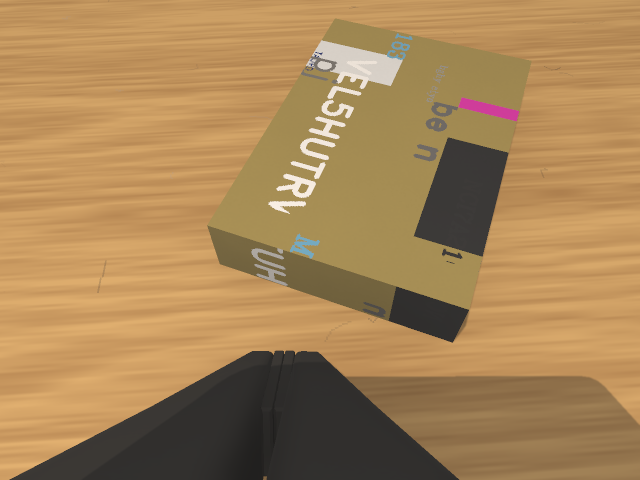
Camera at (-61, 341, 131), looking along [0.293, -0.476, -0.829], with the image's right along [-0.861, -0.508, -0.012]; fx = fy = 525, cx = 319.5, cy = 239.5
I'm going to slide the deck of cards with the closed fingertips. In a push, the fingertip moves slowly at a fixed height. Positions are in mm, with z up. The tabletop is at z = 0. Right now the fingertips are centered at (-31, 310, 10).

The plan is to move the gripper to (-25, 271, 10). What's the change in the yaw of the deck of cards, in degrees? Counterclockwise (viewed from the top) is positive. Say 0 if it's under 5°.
0

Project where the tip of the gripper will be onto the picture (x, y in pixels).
(342, 246)

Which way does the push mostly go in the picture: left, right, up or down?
up

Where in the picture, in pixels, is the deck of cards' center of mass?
(385, 156)

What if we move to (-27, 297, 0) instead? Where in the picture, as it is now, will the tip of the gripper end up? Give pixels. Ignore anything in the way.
(302, 341)
